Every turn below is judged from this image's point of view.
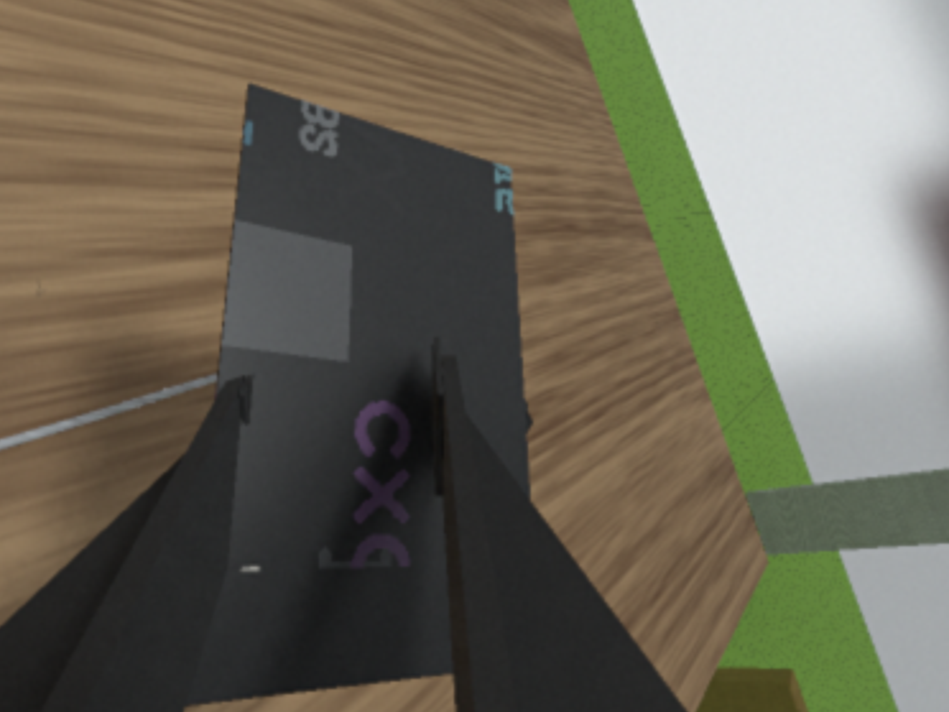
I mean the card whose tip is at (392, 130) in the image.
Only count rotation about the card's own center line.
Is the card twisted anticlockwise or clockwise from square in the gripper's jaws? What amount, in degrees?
clockwise, 32 degrees
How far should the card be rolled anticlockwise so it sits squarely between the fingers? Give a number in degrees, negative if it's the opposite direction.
32
